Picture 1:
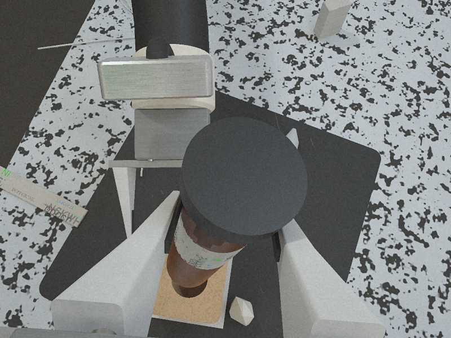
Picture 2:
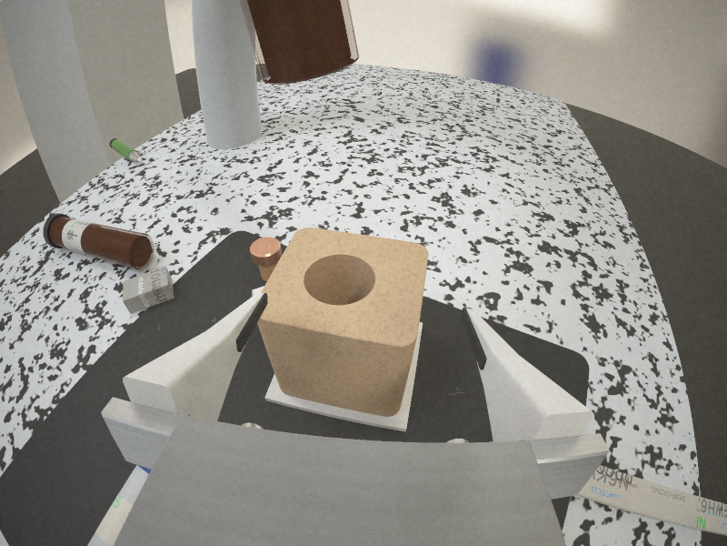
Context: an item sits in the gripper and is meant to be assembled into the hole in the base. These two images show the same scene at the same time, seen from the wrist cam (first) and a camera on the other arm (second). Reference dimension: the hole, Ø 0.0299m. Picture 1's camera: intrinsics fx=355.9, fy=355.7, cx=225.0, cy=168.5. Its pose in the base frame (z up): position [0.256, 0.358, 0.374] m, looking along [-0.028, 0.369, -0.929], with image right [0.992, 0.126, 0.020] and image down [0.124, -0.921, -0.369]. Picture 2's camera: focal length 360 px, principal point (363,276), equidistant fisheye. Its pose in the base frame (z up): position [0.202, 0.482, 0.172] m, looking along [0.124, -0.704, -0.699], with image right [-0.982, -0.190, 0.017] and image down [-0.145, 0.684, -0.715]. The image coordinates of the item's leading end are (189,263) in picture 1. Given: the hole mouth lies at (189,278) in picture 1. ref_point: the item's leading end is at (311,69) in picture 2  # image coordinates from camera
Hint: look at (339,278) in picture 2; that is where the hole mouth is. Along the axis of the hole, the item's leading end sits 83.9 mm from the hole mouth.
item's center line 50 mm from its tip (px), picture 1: (200,246)
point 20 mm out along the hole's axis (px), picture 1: (187,276)
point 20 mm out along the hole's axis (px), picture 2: (337,240)
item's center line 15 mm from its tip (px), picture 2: (299,20)
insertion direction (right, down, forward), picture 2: [-0.02, 0.72, 0.70]
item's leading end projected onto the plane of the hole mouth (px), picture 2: (324,280)
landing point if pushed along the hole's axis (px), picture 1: (197,276)
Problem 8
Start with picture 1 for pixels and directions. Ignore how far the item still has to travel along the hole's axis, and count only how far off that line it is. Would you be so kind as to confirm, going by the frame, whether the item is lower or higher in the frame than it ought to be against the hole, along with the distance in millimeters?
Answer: Higher, 2.0 mm
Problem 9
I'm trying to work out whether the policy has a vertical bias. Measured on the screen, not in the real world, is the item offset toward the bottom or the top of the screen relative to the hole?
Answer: Top
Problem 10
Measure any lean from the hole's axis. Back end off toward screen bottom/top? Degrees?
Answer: Toward screen top, 3.0°
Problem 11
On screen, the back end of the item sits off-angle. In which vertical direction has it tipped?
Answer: Up
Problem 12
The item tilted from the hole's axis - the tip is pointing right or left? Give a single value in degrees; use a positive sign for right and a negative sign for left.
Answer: -10.2
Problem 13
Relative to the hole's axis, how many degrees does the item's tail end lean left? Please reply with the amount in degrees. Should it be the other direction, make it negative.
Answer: -10.2
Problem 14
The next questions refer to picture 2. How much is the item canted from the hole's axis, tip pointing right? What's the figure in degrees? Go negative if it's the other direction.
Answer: 10.6
